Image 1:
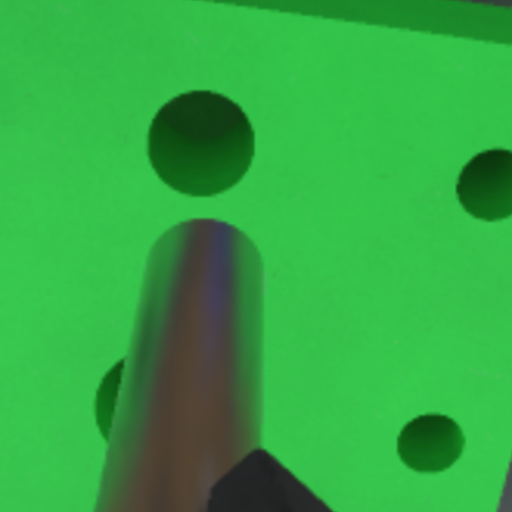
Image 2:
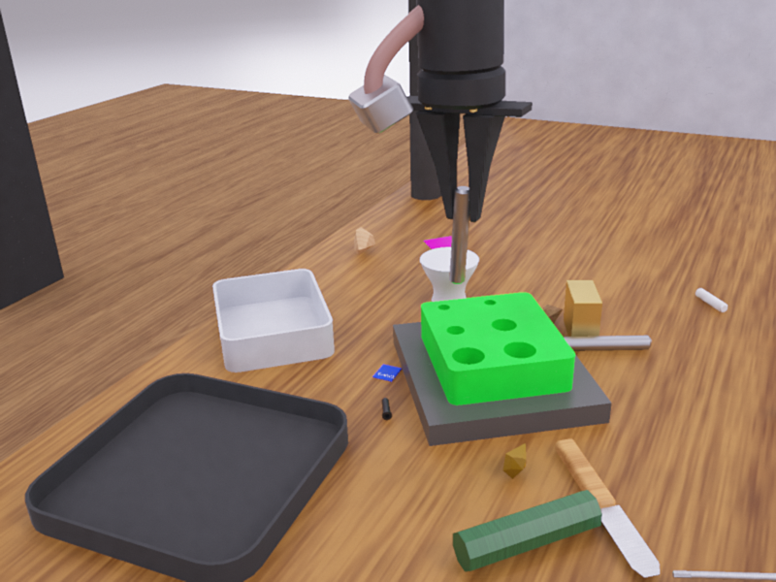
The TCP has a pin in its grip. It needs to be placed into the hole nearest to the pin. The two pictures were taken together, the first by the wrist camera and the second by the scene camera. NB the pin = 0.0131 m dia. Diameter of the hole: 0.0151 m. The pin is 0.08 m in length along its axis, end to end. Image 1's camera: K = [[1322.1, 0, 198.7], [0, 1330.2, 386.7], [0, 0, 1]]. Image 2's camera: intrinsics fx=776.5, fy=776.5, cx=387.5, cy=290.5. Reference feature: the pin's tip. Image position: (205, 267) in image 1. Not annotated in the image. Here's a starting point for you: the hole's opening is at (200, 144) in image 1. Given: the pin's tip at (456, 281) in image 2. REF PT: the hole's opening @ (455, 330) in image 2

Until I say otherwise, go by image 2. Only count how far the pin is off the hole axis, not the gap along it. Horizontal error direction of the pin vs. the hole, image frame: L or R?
R

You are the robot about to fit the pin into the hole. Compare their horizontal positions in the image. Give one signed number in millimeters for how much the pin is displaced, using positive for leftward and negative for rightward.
-0.7 mm

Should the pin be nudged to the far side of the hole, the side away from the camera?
No

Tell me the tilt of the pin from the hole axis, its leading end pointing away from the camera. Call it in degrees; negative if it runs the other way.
1

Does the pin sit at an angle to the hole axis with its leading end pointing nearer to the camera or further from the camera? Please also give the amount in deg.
1 degree further

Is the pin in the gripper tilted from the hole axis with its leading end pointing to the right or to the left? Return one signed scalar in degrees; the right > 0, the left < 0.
-3

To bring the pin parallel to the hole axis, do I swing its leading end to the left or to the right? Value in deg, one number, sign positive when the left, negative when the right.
-3

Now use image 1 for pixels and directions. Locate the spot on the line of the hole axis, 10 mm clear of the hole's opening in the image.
(200, 165)

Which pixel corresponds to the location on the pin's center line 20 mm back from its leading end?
(196, 351)

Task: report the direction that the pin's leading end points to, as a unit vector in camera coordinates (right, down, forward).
[0.05, -0.48, 0.88]

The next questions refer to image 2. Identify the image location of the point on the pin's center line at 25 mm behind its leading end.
(458, 253)

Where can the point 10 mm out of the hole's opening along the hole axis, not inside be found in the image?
(455, 319)

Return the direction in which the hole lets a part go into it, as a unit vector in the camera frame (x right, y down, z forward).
[0.03, 0.90, 0.45]

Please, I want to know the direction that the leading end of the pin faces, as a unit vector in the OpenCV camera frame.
[-0.02, 0.88, 0.47]

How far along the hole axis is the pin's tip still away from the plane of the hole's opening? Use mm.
44.1 mm

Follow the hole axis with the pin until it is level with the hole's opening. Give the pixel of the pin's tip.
(456, 329)

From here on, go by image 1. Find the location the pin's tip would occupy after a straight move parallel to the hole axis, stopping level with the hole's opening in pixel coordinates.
(206, 151)
